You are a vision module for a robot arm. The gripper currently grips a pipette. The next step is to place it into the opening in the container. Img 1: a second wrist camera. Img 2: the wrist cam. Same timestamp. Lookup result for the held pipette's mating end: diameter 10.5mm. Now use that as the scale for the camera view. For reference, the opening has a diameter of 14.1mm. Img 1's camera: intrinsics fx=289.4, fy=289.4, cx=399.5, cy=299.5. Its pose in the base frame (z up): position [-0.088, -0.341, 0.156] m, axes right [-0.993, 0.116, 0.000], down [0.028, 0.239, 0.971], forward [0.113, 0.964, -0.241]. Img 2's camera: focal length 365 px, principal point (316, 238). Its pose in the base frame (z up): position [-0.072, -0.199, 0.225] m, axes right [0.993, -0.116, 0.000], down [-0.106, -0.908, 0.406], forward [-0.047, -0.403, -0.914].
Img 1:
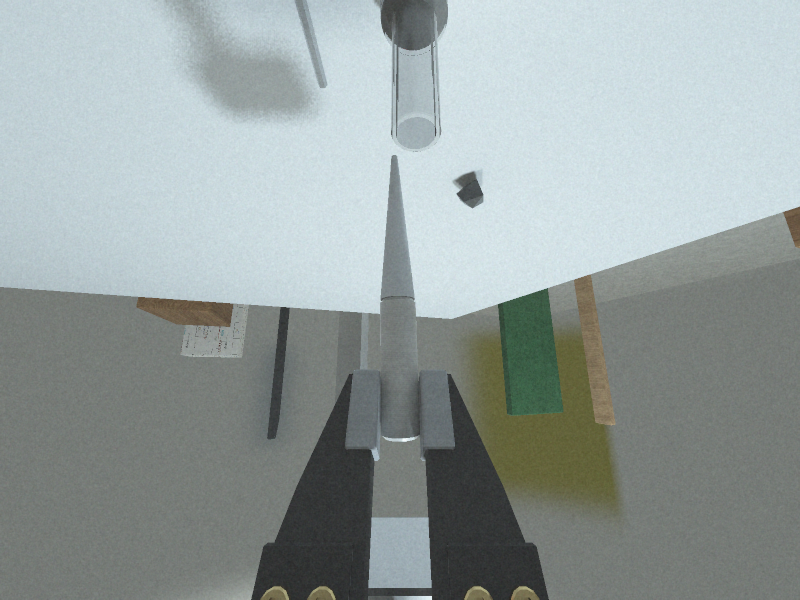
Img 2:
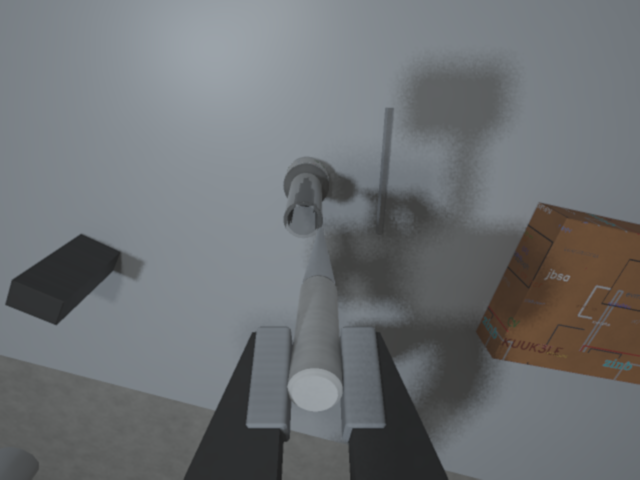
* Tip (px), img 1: (394, 157)
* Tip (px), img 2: (320, 229)
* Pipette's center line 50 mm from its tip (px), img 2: (318, 291)
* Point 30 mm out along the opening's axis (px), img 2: (300, 249)
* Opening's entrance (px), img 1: (416, 134)
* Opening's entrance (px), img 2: (303, 220)
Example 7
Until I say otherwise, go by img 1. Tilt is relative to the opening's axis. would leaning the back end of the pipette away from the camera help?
no
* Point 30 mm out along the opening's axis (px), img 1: (417, 210)
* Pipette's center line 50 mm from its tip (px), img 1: (397, 300)
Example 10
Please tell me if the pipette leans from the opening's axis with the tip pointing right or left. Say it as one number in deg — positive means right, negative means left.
-1
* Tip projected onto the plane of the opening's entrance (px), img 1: (394, 133)
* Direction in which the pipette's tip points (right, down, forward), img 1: [-0.02, -0.98, 0.21]
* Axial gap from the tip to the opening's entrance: 9.8 mm
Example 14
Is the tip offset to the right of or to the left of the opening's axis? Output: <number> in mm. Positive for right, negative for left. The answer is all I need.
-7.5
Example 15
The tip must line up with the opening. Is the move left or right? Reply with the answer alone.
Right
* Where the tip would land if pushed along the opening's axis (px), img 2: (320, 221)
